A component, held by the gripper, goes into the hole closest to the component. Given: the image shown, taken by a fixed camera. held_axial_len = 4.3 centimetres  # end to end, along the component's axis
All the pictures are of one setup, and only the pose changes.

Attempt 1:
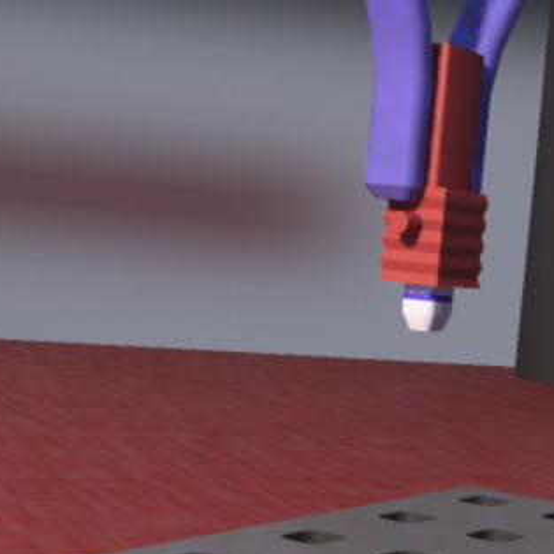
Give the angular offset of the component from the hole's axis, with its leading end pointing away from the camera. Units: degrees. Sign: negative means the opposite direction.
0
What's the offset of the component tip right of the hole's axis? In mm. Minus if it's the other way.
0
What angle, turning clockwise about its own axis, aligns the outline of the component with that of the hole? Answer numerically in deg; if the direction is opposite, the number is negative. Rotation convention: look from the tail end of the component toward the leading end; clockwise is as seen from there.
0
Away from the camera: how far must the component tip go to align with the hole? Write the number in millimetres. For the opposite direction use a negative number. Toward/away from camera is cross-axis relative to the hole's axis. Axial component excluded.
0
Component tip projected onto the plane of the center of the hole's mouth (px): [407, 517]

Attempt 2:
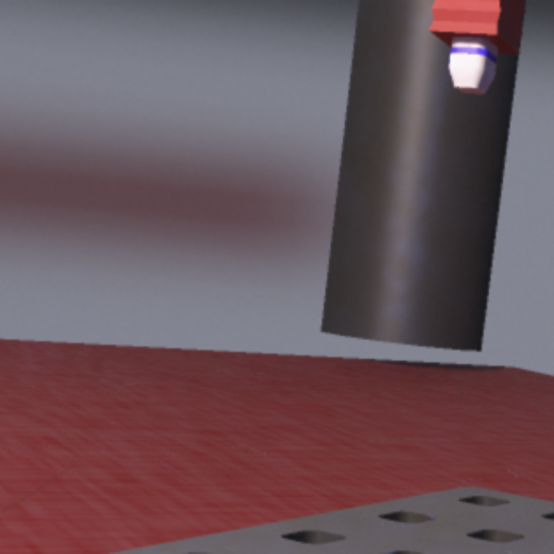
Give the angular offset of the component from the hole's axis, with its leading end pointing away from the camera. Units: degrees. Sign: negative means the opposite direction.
-3
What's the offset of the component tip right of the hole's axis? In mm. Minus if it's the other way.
3
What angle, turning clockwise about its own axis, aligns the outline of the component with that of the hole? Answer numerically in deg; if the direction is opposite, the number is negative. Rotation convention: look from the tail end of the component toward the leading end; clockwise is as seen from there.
13
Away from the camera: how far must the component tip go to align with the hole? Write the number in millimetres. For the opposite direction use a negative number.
2
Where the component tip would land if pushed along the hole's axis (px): [427, 521]

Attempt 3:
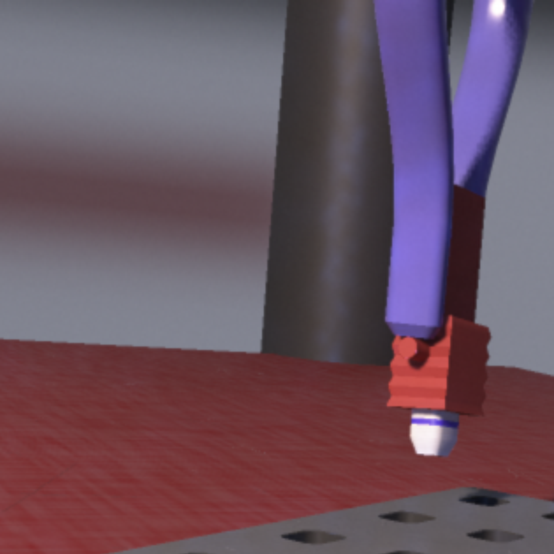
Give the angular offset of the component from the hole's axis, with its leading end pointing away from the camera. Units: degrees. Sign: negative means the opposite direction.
-9
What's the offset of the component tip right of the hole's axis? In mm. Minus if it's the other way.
3
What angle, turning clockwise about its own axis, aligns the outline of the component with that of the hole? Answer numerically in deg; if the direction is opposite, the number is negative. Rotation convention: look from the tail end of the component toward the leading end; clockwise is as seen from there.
1
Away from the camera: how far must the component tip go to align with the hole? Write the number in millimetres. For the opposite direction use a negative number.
-5
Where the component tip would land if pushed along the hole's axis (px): [426, 513]

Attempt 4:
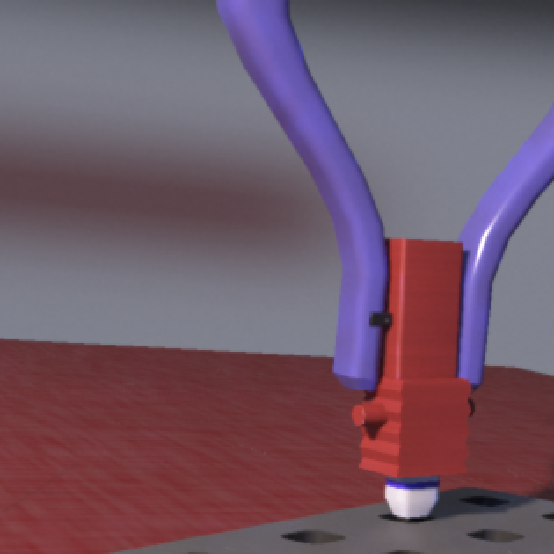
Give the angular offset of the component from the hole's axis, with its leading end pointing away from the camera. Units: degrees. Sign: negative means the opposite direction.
0
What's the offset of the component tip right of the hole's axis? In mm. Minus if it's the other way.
1
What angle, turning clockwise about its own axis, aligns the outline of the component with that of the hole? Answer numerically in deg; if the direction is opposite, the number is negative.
-23
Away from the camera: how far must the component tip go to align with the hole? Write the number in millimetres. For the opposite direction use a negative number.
2
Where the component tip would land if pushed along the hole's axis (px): [410, 519]

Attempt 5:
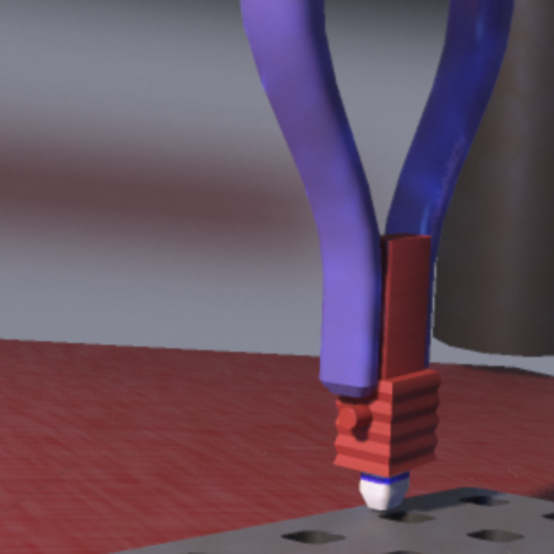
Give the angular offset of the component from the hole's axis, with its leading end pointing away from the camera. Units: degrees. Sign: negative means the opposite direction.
7
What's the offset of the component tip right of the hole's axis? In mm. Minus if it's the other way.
-4
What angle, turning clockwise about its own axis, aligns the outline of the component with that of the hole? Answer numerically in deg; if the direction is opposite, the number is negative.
-2
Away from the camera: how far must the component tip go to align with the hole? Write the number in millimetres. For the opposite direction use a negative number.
-2
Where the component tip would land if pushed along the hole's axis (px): [383, 512]

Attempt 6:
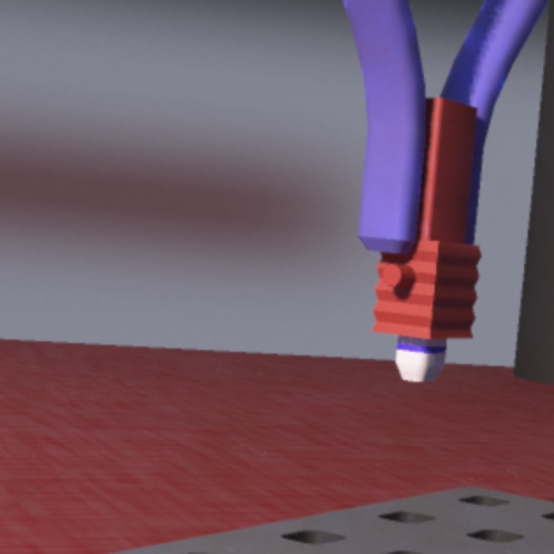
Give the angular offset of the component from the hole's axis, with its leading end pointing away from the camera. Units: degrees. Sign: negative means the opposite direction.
0
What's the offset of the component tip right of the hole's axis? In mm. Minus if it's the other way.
0
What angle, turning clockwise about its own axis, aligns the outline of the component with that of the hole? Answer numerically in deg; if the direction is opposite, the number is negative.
0
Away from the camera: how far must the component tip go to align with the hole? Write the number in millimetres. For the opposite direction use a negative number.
0
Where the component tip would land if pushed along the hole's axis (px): [405, 516]

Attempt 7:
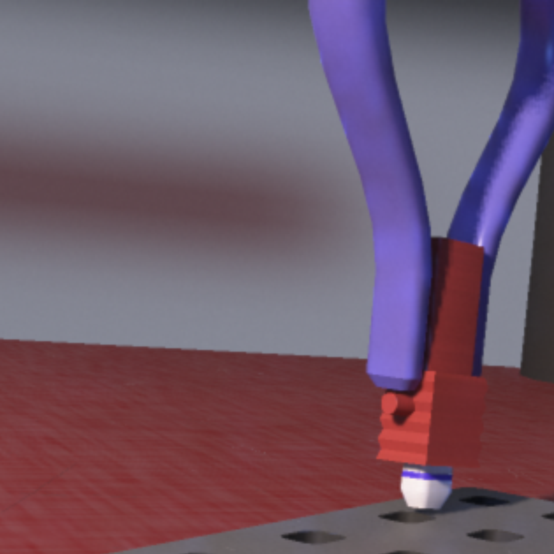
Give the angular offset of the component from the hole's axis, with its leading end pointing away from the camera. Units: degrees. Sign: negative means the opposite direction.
-6
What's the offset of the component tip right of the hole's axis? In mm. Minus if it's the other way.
3
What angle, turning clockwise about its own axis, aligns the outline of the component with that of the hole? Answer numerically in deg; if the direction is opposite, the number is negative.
-11
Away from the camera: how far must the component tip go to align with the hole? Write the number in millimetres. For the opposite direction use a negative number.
-4
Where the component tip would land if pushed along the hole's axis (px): [423, 514]
